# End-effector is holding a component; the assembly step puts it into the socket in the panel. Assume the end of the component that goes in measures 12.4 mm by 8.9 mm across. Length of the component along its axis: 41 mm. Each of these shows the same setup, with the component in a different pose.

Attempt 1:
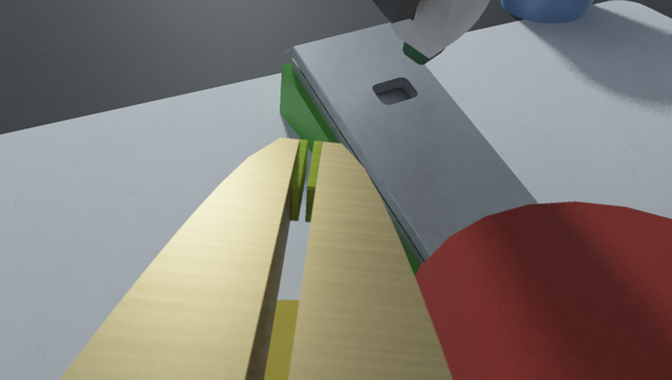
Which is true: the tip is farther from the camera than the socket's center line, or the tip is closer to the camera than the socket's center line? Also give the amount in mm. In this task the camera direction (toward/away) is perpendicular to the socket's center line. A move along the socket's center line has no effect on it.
Farther, 5.8 mm
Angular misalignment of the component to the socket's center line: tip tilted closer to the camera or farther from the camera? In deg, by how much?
0 degrees
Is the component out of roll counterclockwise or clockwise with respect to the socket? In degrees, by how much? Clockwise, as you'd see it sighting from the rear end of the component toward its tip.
Counterclockwise, 18 degrees
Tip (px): (423, 51)
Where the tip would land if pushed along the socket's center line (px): (414, 82)

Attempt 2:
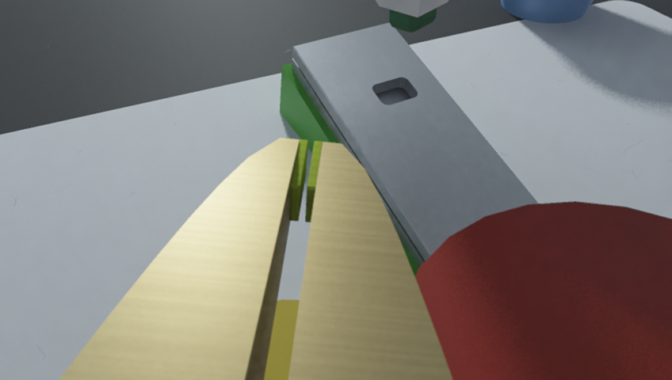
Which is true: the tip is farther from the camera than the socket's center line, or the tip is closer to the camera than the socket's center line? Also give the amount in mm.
Closer, 0.4 mm
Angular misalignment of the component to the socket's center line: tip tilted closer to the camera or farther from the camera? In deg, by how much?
Closer, 13 degrees
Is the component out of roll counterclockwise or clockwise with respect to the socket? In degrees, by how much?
Counterclockwise, 20 degrees
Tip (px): (412, 23)
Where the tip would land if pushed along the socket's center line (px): (395, 91)

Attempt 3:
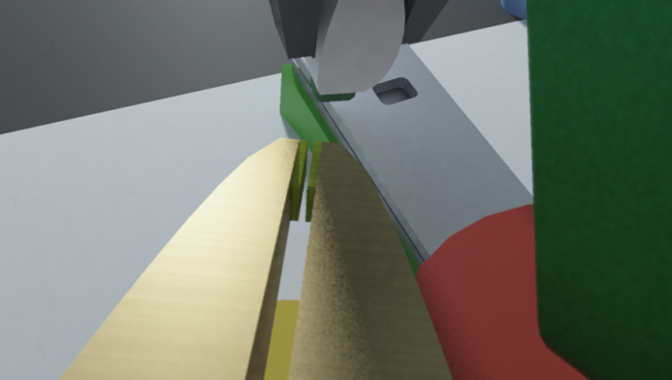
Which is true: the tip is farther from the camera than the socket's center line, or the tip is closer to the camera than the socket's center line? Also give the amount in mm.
Closer, 12.7 mm
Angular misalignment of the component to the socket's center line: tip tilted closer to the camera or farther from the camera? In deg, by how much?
Closer, 4 degrees
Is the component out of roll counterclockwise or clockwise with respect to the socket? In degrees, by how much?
Clockwise, 9 degrees
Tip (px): (331, 92)
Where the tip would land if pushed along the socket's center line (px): (329, 107)

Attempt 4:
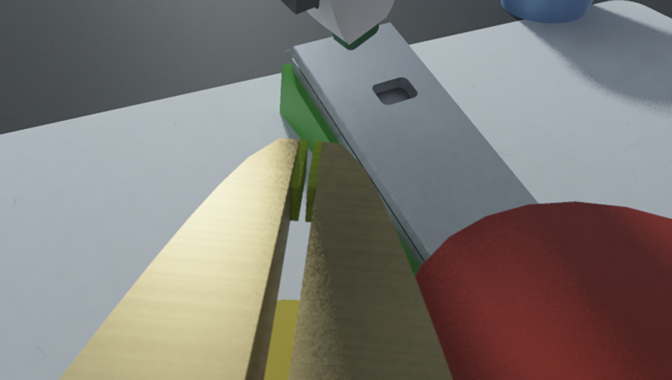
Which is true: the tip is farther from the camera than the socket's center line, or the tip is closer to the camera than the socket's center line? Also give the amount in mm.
Farther, 0.9 mm
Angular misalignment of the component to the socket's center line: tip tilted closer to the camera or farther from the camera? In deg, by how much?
Farther, 7 degrees
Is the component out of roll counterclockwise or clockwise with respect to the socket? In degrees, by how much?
Counterclockwise, 11 degrees
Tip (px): (357, 35)
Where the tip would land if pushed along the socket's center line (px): (349, 79)

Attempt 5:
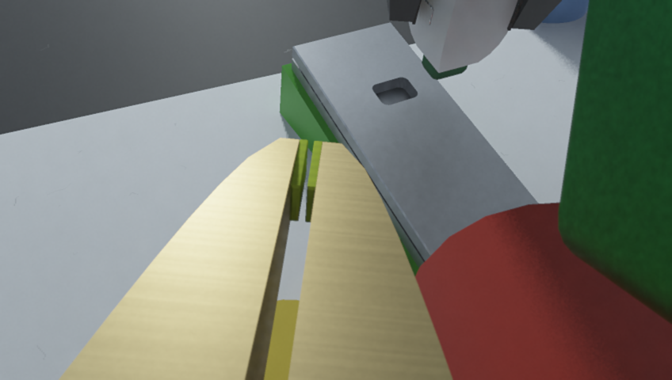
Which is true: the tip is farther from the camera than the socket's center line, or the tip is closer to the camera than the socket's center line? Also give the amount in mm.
Farther, 3.8 mm
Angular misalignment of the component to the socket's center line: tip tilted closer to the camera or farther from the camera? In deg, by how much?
Closer, 1 degree
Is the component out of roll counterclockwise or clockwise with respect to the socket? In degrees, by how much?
Clockwise, 3 degrees
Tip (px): (443, 68)
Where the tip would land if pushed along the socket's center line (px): (435, 93)
